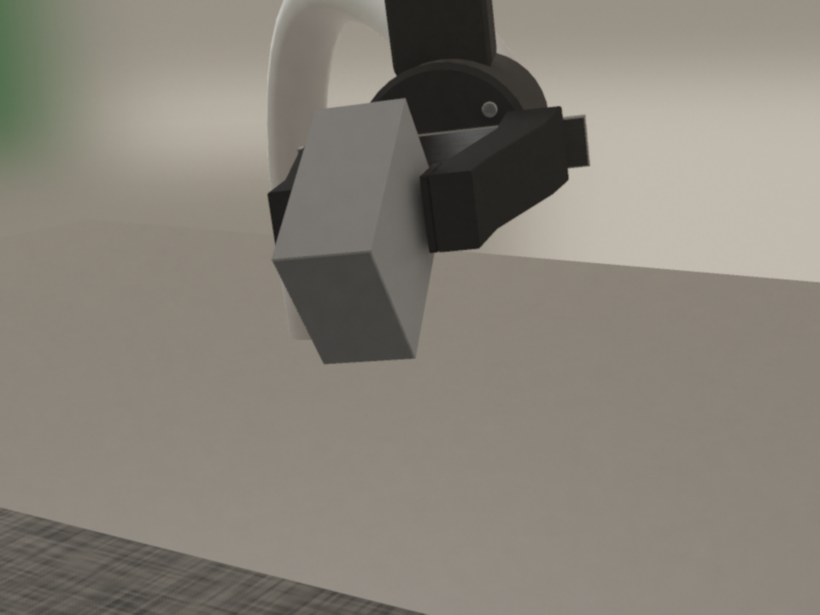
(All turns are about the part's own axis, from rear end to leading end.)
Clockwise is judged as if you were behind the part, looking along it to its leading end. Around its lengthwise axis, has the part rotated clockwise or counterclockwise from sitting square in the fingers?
clockwise
